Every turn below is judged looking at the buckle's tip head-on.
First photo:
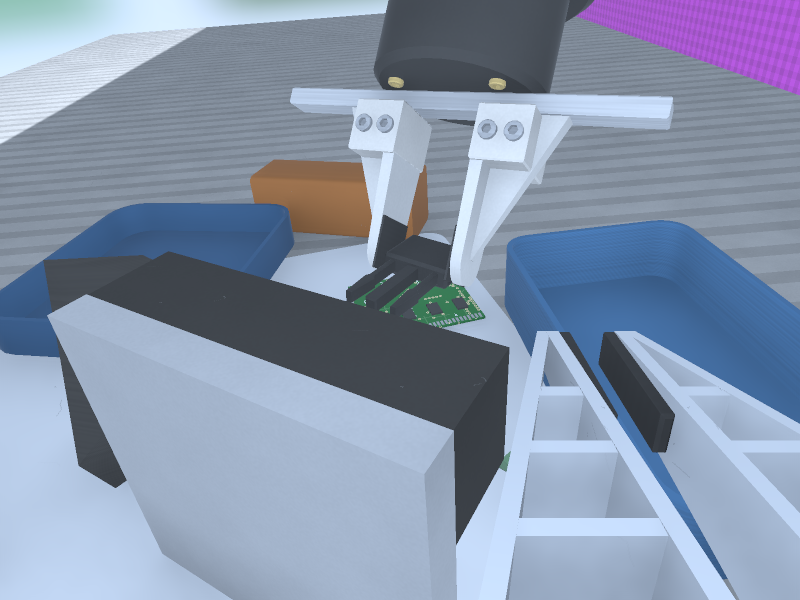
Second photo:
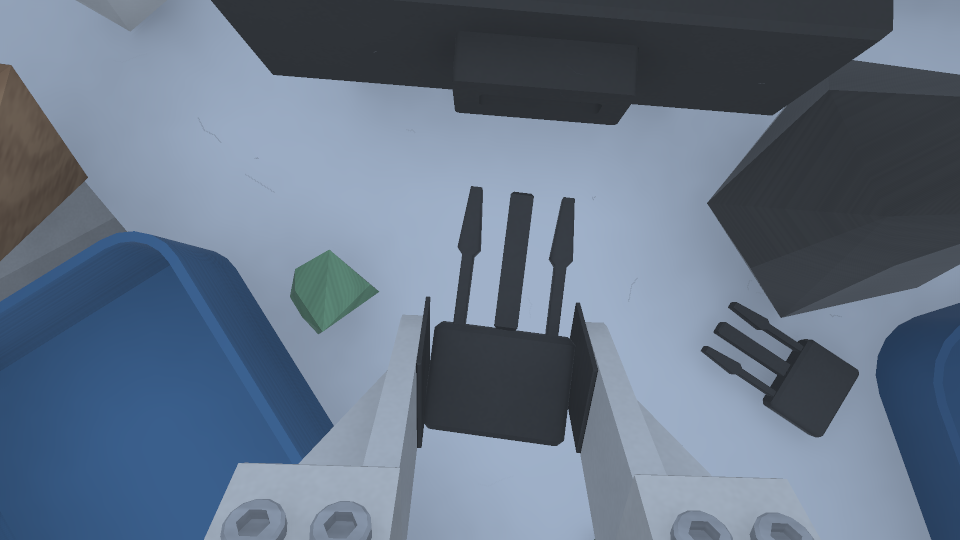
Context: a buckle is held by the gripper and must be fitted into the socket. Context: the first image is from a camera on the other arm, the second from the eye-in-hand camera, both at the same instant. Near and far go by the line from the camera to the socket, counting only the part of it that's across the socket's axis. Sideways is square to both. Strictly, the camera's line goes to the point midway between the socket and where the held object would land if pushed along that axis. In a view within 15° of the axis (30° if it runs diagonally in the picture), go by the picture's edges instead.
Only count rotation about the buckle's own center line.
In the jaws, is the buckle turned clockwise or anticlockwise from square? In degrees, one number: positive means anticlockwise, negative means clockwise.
-5
